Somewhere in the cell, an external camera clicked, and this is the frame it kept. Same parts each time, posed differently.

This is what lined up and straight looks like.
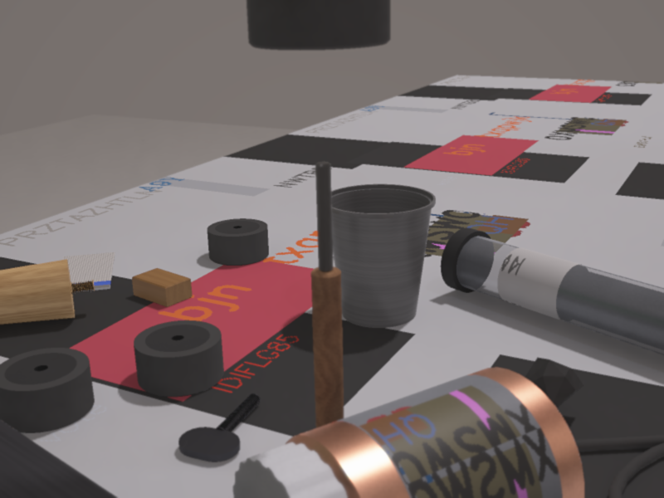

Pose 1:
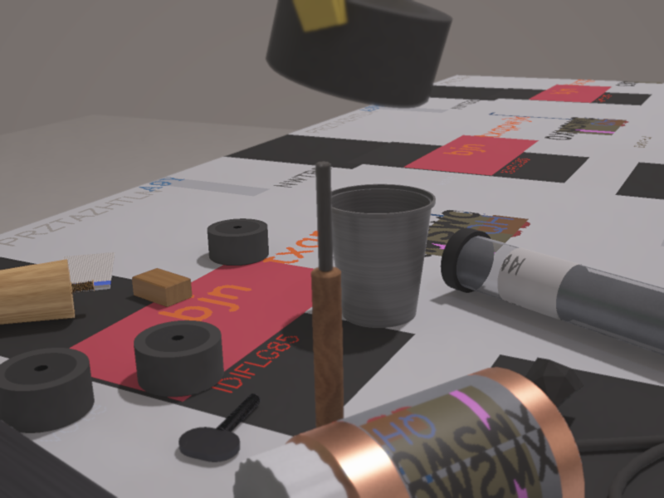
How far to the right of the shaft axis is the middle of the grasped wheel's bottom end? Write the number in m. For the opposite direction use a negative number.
0.006
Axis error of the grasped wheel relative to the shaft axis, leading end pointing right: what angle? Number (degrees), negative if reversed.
-15
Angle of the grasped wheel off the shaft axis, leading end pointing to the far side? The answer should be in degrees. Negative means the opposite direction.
5
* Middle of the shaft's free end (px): (322, 162)
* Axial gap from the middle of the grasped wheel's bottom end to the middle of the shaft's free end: 0.025 m

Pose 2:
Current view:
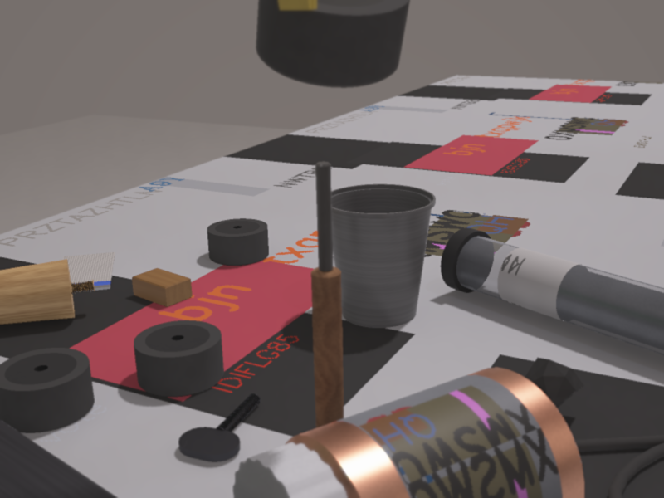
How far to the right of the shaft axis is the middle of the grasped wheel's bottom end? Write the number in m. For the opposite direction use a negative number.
0.002
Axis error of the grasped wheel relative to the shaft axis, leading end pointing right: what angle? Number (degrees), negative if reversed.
-7
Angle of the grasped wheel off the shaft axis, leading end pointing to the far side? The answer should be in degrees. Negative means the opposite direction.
19
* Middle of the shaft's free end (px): (322, 162)
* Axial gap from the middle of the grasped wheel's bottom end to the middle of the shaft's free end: 0.027 m

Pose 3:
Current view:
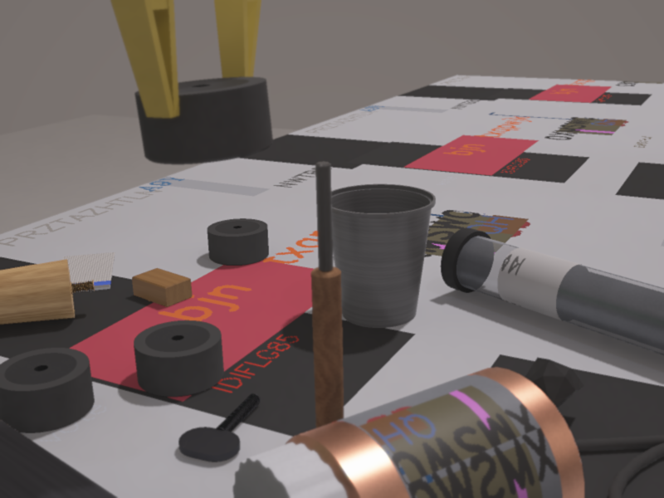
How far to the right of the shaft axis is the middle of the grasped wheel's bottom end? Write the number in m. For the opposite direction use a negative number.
-0.030
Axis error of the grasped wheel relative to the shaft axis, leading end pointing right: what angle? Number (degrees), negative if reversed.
4
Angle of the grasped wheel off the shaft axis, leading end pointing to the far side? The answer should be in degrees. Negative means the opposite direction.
-1
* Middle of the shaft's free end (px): (322, 162)
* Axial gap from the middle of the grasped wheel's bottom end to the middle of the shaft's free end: 0.001 m
